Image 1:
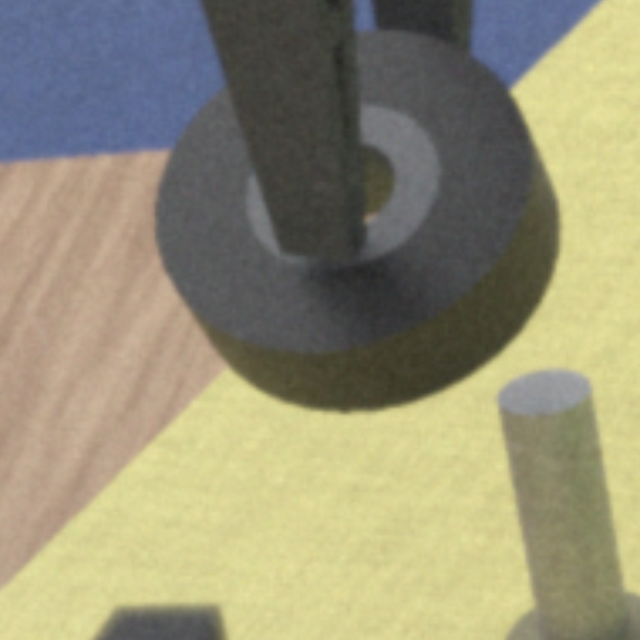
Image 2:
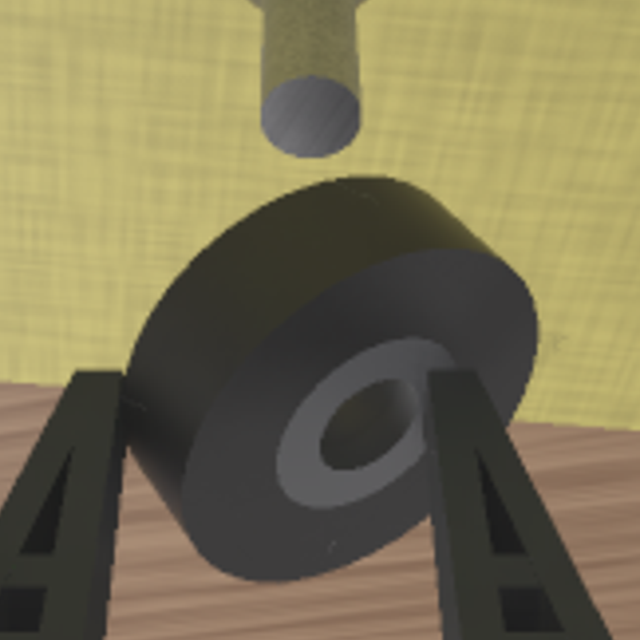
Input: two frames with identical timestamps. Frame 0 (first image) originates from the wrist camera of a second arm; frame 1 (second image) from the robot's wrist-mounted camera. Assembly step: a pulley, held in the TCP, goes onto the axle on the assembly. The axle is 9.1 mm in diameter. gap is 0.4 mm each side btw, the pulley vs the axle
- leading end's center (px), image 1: (380, 256)
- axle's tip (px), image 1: (544, 391)
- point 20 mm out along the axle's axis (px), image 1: (511, 203)
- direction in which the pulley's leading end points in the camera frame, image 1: [0.10, 0.48, 0.87]
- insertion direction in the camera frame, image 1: [0.07, 0.86, 0.51]
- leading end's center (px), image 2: (296, 342)
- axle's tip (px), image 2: (311, 118)
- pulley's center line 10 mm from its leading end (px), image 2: (357, 411)
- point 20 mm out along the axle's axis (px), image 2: (314, 270)
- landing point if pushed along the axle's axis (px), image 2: (296, 240)
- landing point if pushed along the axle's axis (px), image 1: (406, 382)
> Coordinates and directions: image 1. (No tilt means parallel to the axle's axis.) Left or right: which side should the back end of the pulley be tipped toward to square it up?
Right
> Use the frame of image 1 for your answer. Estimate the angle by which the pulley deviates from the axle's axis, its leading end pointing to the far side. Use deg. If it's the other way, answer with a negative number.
29
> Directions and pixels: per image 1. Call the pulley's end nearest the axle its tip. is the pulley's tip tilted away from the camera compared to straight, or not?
yes
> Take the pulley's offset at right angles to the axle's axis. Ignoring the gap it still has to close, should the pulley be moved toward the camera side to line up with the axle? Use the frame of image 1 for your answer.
Yes
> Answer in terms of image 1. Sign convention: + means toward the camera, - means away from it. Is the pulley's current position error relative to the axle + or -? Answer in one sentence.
The error is -.
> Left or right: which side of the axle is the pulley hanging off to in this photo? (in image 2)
left
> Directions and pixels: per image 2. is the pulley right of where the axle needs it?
no
